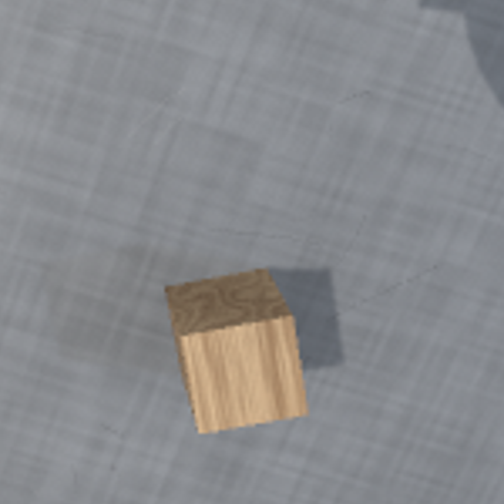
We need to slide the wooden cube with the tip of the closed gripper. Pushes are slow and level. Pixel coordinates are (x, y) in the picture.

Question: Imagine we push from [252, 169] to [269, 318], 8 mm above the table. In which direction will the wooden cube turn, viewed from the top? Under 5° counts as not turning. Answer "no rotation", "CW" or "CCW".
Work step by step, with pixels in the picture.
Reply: In the picture, it goes mostly down.
The center of mass is at [233, 348]. Projected to the push's height, it's at [229, 338].
The push's line passes right of the center of mass.
Pushing down, right of the center of mass, turns it clockwise.
Answer: CW
